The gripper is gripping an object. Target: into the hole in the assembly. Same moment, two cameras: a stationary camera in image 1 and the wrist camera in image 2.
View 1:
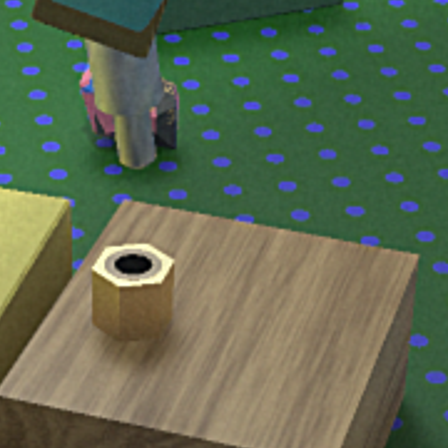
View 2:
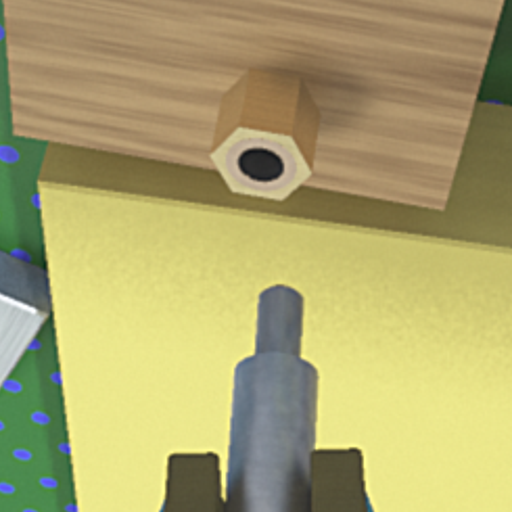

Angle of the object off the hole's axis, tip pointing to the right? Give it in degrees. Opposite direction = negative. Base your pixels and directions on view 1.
+8
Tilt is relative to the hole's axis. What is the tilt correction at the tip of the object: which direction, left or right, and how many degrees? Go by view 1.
Left, 8°
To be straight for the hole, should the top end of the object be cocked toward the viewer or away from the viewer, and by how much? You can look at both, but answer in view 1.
Away from the viewer, 2°
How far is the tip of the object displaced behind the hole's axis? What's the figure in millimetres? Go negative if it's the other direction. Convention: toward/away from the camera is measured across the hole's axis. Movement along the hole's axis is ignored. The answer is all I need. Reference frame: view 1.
-6
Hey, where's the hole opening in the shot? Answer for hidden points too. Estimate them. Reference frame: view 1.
(133, 264)
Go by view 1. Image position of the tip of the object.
(138, 161)
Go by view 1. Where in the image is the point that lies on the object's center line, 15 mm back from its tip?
(125, 73)
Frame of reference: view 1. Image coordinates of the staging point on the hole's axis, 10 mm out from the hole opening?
(133, 210)
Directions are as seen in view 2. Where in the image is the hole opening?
(261, 164)
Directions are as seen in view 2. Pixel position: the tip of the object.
(281, 293)
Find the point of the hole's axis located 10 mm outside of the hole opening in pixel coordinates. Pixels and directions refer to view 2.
(250, 223)
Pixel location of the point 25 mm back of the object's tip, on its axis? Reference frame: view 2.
(269, 483)
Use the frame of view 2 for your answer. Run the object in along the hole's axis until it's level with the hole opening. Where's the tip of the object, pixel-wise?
(302, 158)
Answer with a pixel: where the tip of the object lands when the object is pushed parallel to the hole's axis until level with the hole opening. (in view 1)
(137, 284)
